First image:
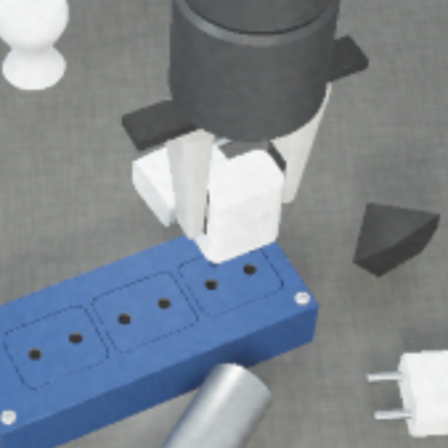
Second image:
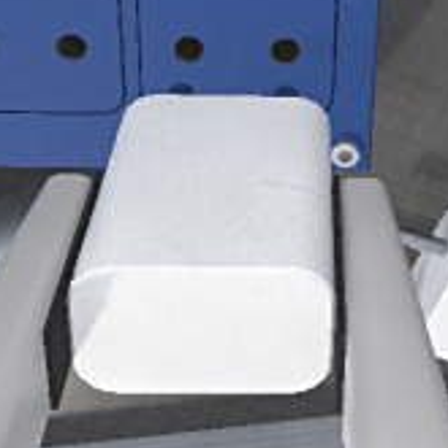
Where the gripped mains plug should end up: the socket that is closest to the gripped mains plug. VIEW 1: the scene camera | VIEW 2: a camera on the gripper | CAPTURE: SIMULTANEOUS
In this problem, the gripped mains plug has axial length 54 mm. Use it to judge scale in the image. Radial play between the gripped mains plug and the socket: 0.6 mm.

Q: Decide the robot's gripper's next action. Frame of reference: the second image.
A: It's lined up and straight, so guide it straight in.
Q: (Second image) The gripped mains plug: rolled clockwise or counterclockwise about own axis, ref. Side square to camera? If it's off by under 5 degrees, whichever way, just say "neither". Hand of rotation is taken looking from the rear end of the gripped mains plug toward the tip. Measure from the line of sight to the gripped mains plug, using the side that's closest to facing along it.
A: Counterclockwise
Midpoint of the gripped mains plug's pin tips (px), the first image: (233, 256)
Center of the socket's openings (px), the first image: (230, 277)
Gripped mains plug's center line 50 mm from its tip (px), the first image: (239, 184)
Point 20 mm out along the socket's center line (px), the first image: (233, 250)
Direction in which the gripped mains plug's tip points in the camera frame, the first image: [0.01, 0.61, 0.79]
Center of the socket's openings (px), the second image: (237, 50)
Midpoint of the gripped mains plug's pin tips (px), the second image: (234, 92)
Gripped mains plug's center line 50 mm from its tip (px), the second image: (205, 307)
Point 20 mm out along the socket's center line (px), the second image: (229, 109)
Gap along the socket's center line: 14.8 mm
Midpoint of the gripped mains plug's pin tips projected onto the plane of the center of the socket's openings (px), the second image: (239, 49)
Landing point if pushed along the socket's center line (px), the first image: (231, 276)
